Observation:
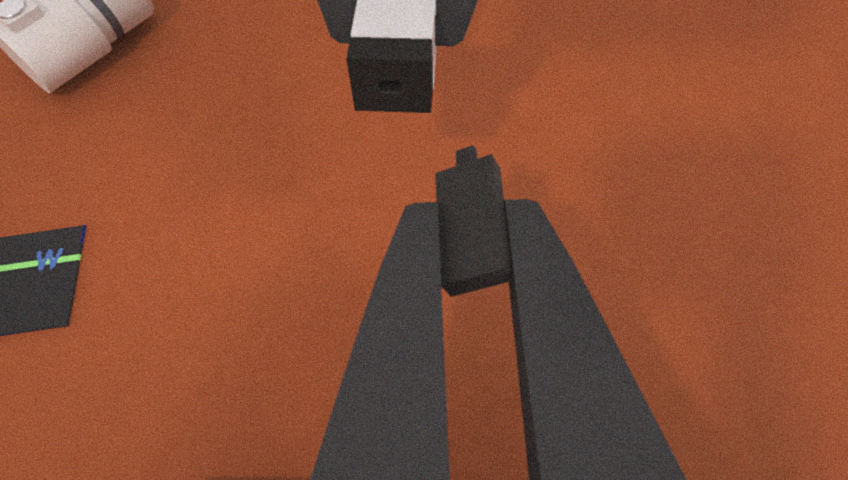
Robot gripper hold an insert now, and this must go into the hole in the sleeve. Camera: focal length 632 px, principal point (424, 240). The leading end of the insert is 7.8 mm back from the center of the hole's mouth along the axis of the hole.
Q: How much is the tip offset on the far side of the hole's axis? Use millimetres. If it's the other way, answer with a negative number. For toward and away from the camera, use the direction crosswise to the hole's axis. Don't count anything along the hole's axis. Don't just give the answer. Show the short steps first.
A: Tip at (466, 151), hole at (390, 87)
Gap along the axis ≈ 7.8 mm
Pushed straight in, it lands at (467, 119)
Its miss has a component of 25.2 px farther from the camera
Scale that way ≈ 3.95 px/mm
Offset = 25.2 / 3.95 = 6.4 mm
Answer: 6.4

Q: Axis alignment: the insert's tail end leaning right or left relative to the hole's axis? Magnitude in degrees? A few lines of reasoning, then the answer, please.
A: Tip at (466, 151)
20 mm back along its center line: (473, 243)
If it were straight, that would be at (462, 245)
The difference has a component of 10.7 px right
At about 6.15 px/mm, that's 10.7 / 6.15 = 1.7 mm
Its tail end leans asin(1.7 / 20) = 5° that way, so its tip points left
Answer: Right, 5°

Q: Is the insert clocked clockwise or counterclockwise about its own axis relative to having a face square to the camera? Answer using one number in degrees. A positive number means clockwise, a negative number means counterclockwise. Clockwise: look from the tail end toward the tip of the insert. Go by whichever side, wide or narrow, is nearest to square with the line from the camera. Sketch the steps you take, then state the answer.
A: Across its tip, its midline runs from (456, 154) to (476, 147)
Square to the camera, that would run from (455, 152) to (477, 150)
So it's rolled about 20° counterclockwise
Answer: -20

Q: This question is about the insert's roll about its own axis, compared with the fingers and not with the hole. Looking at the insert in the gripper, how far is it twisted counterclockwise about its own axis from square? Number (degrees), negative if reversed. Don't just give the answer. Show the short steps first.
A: Across its tip, its midline runs from (456, 154) to (476, 147)
Square in the fingers, that would run from (455, 151) to (477, 150)
So it's rolled about 25° counterclockwise
Answer: 25

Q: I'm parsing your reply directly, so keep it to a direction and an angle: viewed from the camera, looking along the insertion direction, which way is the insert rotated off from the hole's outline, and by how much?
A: counterclockwise 25°

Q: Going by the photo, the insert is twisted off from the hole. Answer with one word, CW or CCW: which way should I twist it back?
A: CW

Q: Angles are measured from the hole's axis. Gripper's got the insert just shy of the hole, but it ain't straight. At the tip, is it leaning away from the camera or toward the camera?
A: Away

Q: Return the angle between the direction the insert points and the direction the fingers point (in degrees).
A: 0°

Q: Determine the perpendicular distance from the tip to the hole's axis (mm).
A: 15.8 mm
